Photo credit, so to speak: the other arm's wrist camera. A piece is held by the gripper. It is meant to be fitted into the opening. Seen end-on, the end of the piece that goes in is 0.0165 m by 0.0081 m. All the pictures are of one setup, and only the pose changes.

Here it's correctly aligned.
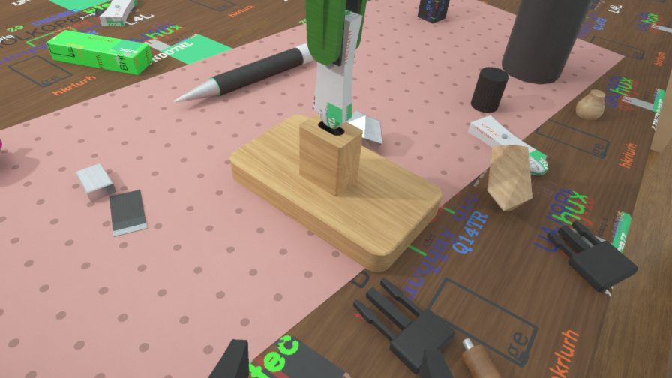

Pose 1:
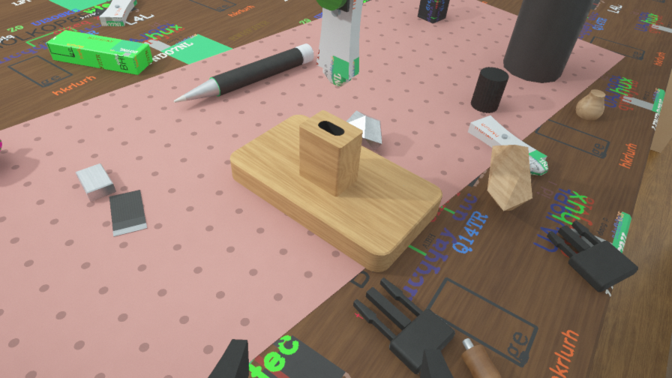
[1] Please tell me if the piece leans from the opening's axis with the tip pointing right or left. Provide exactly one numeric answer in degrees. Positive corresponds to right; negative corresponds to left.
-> 0

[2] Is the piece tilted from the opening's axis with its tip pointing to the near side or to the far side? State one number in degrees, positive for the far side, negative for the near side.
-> 0

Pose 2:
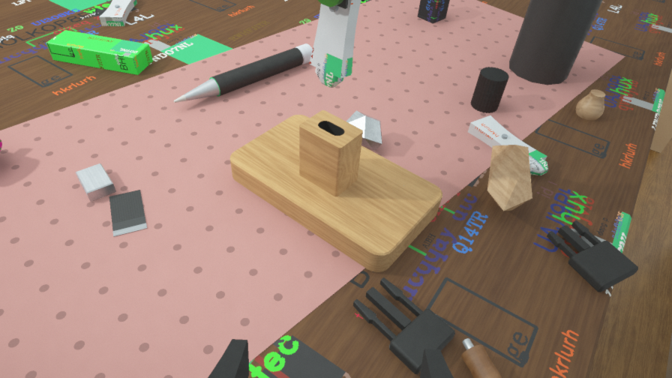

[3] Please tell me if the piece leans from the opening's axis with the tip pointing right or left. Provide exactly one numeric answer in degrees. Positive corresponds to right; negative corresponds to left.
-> -5

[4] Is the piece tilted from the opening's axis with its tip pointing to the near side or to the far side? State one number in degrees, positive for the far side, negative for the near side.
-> -9

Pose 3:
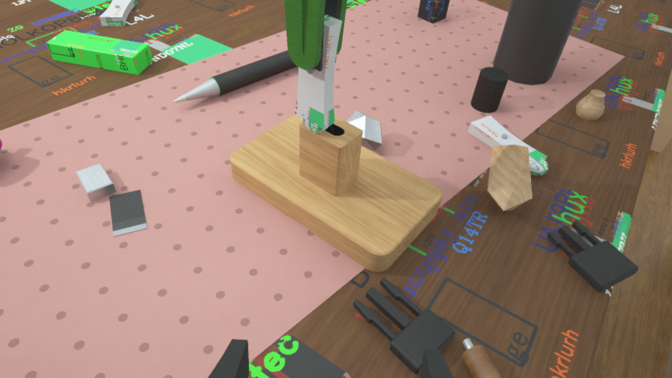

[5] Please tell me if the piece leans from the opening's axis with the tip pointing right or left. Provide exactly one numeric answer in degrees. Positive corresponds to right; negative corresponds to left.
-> 0

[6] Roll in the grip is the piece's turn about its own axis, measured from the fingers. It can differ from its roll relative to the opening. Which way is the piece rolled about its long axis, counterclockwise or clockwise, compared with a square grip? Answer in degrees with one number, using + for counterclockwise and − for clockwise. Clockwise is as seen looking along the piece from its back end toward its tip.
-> 0

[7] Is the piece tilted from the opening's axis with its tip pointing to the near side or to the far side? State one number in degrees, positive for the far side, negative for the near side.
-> 0

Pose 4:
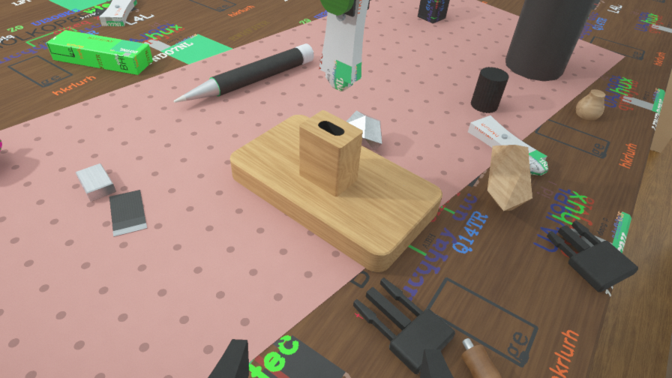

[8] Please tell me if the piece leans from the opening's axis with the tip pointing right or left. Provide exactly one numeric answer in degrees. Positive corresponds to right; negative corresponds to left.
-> -2

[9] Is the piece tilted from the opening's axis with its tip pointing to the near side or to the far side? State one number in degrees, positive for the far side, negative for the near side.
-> -3

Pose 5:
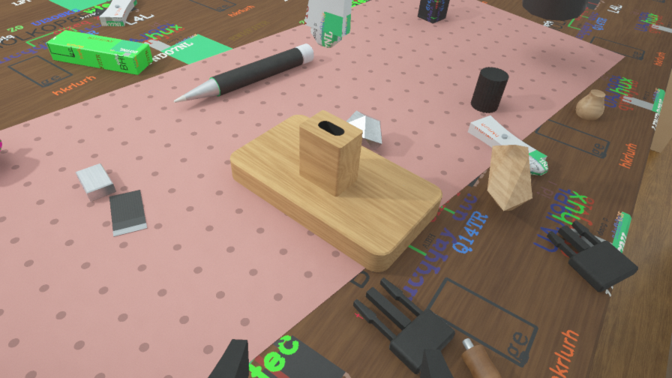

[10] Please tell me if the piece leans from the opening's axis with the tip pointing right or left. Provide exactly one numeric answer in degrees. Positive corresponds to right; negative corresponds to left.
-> -5

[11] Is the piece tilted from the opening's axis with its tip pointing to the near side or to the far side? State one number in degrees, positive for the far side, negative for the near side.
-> -6

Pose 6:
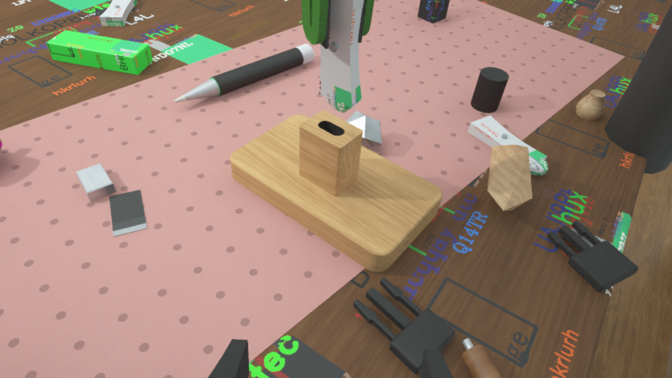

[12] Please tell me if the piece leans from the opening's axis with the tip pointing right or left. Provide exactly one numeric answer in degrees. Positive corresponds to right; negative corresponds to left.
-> 4

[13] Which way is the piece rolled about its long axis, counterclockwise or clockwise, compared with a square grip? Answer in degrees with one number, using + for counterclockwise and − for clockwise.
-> 29

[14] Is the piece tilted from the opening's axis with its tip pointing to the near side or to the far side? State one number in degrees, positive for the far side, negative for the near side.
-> 5

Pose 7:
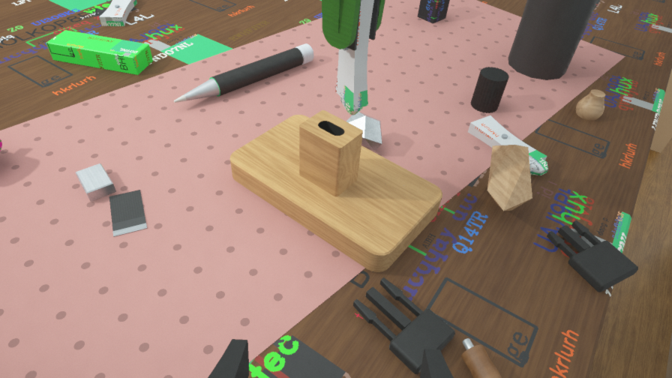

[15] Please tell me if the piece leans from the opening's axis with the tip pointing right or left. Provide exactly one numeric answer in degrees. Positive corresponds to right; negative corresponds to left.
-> 3

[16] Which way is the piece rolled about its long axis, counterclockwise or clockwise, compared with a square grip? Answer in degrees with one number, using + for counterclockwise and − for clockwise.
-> -24

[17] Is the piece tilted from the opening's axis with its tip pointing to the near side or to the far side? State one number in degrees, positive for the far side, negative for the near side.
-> -3
